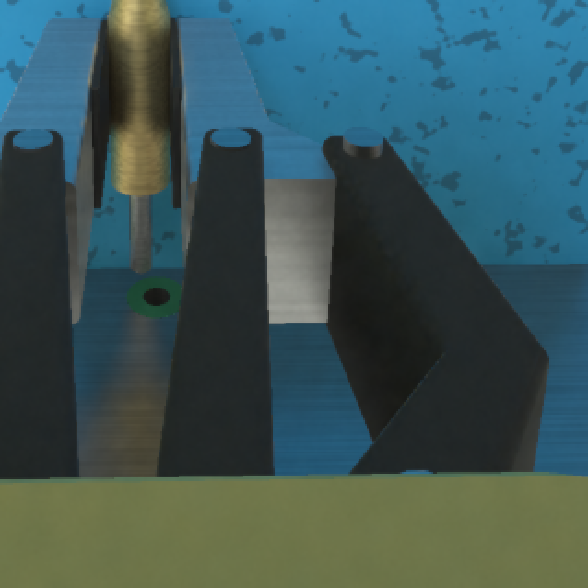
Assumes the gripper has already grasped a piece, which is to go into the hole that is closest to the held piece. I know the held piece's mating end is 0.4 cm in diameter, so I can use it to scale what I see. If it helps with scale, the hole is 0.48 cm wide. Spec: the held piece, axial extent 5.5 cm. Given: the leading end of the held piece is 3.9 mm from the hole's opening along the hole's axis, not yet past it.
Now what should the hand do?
Shift the piece 3 mm to the right and 3 mm nearer to the camera. Then slide it straight in.
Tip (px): [141, 268]
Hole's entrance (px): [156, 296]
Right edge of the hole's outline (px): [170, 296]
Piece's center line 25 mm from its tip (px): [140, 142]
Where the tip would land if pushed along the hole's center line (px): [141, 287]
